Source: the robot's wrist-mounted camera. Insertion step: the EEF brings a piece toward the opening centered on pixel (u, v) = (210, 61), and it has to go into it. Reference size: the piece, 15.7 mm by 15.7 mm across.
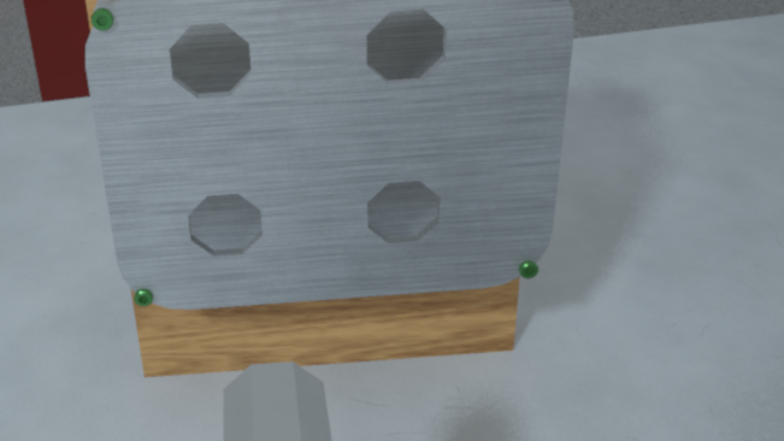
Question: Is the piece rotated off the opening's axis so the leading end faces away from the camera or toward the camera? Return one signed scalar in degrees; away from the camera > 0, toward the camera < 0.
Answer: 0
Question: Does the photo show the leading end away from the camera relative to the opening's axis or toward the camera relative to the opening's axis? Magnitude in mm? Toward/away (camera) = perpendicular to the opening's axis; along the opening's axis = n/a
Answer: Away, 25.3 mm
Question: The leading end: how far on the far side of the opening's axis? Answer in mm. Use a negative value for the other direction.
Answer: 25.3
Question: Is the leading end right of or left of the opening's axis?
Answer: Right
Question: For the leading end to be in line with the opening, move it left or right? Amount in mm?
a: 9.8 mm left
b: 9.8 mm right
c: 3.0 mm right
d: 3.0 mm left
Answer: a
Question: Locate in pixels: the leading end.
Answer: [274, 401]
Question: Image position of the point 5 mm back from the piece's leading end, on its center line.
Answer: [276, 425]
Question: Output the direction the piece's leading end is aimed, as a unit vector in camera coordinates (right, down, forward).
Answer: [-0.03, -0.43, 0.90]
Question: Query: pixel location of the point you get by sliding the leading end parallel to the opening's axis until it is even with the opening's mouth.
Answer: [255, 157]
